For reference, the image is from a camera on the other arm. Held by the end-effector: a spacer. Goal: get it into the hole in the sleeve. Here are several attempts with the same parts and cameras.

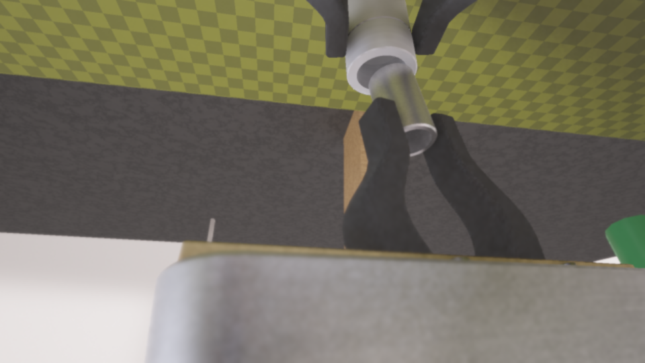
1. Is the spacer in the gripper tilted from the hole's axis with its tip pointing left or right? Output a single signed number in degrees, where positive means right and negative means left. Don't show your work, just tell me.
-7

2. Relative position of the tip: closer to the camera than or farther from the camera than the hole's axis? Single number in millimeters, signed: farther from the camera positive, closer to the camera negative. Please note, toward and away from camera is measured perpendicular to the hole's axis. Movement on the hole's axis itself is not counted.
2.1

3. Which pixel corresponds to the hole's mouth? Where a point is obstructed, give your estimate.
(381, 73)

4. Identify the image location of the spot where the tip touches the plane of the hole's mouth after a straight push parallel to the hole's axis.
(390, 76)

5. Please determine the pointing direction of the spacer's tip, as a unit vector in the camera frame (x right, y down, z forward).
[-0.12, -0.84, 0.53]

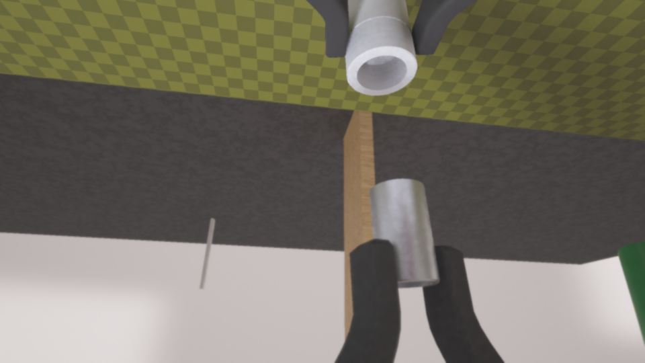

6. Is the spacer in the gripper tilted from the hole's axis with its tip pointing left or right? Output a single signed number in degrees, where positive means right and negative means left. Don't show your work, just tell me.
0

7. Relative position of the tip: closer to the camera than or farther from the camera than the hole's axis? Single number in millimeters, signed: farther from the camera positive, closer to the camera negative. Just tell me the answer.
0.0

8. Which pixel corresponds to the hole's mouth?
(381, 73)

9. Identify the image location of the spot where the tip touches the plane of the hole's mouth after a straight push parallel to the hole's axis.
(381, 73)

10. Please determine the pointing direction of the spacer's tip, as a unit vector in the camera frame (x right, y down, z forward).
[-0.03, -0.91, 0.41]

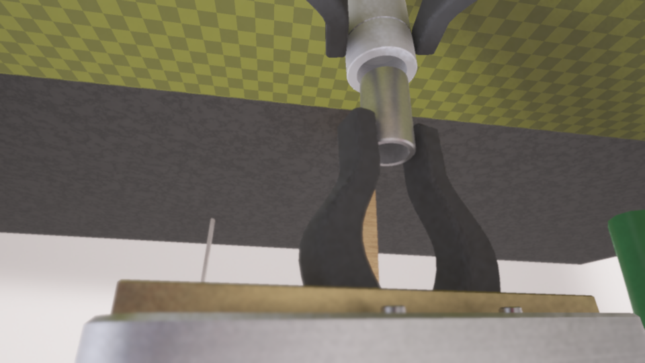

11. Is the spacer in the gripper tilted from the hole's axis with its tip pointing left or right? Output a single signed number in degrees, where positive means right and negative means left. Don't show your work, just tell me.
3

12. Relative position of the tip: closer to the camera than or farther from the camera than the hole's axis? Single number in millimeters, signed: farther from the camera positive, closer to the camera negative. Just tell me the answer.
-2.9

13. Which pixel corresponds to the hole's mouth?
(381, 73)

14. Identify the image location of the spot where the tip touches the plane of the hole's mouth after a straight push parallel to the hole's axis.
(381, 68)

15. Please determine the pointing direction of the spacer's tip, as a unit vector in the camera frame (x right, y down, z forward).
[0.03, -0.90, 0.44]

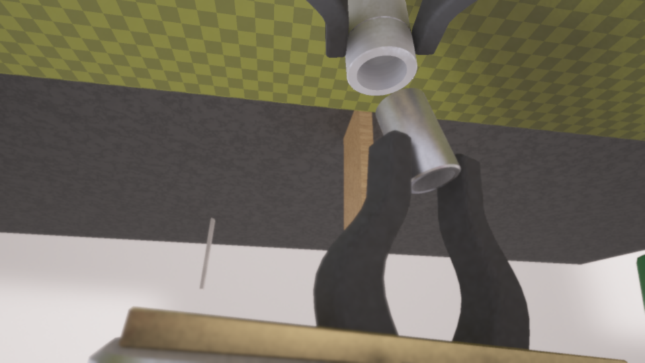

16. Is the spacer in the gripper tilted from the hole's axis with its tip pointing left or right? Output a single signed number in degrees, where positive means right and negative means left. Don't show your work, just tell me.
-13

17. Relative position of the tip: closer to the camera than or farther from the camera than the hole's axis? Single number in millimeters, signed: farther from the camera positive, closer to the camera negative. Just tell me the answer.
-4.6

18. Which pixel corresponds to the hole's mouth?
(381, 73)

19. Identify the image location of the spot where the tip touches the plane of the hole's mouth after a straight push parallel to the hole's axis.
(393, 62)

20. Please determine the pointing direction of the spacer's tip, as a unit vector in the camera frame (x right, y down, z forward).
[-0.24, -0.87, 0.44]

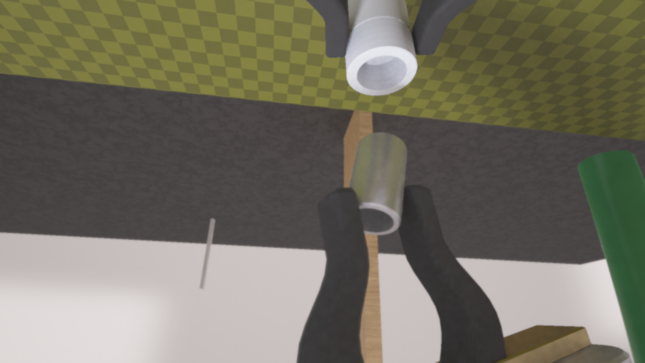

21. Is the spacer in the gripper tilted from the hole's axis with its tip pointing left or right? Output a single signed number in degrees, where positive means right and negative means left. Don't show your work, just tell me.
10

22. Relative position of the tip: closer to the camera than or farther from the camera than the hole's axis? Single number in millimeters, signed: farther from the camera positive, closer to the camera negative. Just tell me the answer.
3.2

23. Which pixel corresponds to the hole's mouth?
(381, 73)

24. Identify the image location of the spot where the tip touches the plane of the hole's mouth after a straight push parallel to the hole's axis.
(373, 81)

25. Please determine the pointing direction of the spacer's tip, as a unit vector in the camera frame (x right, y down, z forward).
[0.21, -0.77, 0.60]

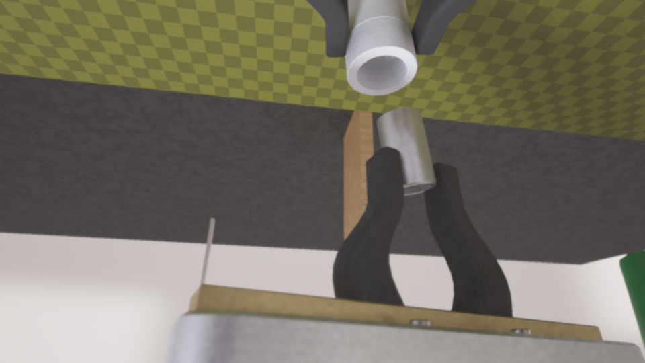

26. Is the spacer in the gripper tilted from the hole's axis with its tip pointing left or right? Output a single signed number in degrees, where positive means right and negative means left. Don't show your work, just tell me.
-3

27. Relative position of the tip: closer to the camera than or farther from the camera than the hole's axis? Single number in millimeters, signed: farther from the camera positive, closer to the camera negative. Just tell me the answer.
13.2

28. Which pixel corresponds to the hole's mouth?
(381, 73)

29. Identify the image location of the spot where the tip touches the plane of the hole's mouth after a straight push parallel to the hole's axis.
(395, 94)

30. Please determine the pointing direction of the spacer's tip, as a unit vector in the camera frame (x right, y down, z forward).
[-0.12, -0.95, 0.28]

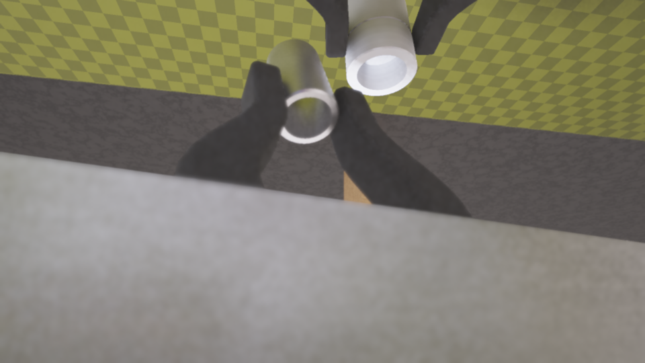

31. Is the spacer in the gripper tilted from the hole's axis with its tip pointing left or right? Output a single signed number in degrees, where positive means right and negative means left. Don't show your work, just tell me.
-11

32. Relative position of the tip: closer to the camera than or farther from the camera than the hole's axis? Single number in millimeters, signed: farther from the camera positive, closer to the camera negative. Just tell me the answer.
-18.7

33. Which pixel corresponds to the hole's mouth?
(381, 73)

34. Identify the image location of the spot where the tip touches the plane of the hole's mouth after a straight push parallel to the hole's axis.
(293, 42)

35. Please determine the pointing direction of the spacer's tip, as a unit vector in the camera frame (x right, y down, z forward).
[-0.18, -0.71, 0.68]

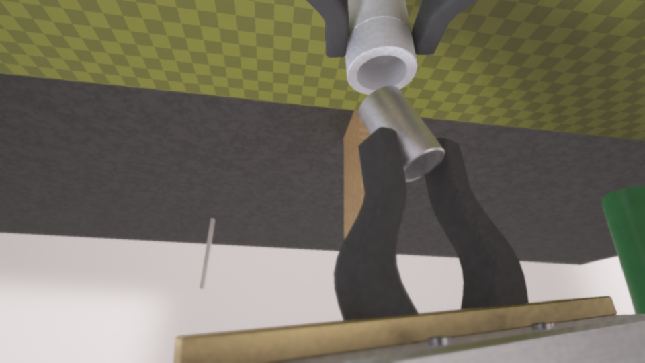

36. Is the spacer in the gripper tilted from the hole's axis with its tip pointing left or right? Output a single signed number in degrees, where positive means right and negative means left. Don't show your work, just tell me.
-22

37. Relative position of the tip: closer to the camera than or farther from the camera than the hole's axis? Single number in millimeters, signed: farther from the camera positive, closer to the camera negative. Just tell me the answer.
0.5

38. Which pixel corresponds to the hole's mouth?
(381, 73)

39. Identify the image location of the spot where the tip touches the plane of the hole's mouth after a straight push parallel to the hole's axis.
(376, 75)

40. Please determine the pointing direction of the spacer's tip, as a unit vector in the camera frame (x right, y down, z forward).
[-0.38, -0.79, 0.48]
